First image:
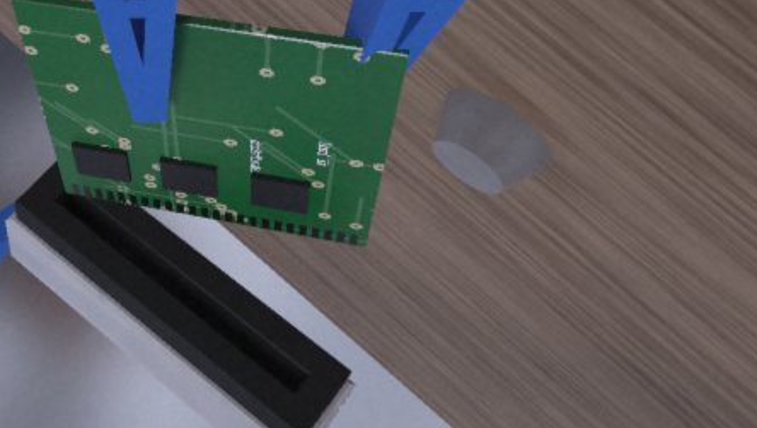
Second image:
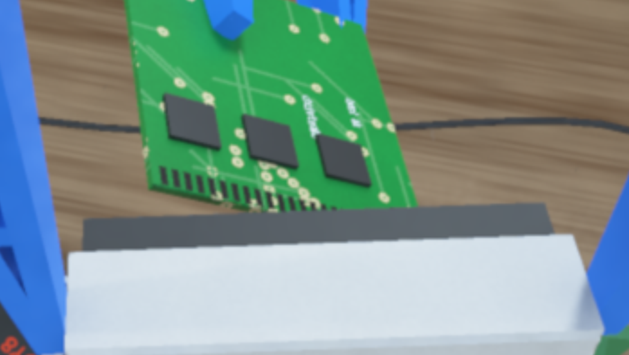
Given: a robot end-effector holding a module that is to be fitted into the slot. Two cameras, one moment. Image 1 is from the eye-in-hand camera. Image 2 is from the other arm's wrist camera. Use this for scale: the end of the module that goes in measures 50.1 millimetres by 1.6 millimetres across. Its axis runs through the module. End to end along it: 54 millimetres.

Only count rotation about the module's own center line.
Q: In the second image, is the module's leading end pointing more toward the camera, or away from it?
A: Toward
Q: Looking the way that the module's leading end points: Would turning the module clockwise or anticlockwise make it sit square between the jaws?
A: Anticlockwise
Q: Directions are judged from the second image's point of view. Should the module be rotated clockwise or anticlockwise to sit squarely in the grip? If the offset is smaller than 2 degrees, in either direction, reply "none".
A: Clockwise
